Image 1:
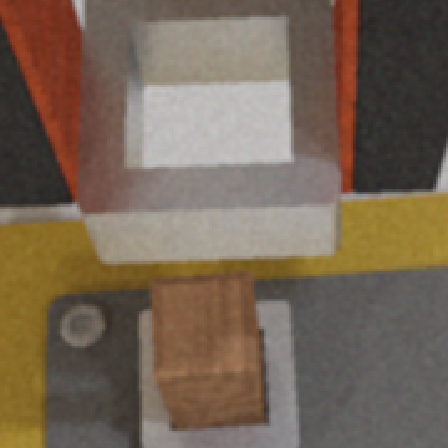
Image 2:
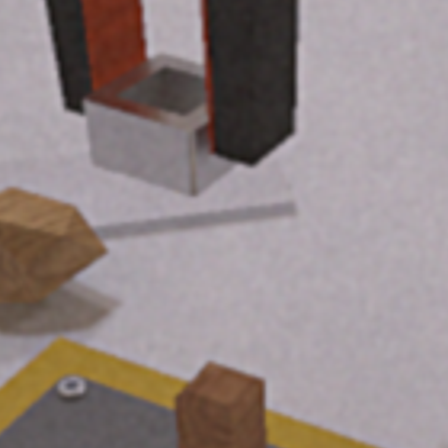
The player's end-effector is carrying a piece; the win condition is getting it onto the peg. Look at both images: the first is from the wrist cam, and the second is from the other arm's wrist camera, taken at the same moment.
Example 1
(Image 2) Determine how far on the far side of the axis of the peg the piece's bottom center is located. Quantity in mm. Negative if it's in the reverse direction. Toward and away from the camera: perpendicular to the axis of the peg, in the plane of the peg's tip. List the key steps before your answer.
Image 2: bottom at (179, 154), peg at (219, 382)
Image 1: bottom at (218, 150), peg at (202, 320)
Let g be the gap along the axis, d the offset away from image 2's camera, and s the offset to the right in image 2
s ≈ -4.5 mm
In image 2 it looks 37.9 mm out along the axis: 0.77 g + 0.64 d + 0.01 s = 37.9
In image 1 it looks 14.1 mm out along the axis: 0.31 g - 0.88 d - 0.37 s = 14.1
Solving: g = 47.2 mm, d = 2.5 mm
So: 2.5
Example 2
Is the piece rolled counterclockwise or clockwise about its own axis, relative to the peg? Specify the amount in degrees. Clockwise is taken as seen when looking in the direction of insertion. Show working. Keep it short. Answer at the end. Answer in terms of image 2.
Across its bottom, its midline runs from (128, 138) to (232, 171)
Matched to the peg, that would run from (126, 139) to (233, 169)
So it's rolled about 2° clockwise
So: clockwise, 2 deg
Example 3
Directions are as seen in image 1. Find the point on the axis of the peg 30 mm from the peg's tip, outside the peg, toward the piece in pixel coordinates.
(178, 228)
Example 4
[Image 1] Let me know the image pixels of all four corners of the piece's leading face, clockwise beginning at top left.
(104, 51), (329, 42), (340, 256), (98, 265)
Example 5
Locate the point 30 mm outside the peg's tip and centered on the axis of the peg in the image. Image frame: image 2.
(212, 247)
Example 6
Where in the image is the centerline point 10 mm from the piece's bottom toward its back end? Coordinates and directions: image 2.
(175, 99)
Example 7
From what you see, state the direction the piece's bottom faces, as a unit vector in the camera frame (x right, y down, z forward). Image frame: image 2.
[-0.06, 0.82, 0.57]
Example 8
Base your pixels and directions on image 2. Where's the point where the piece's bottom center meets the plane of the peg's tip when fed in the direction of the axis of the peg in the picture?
(194, 375)
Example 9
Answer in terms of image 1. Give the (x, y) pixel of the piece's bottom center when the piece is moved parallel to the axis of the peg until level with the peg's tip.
(245, 313)
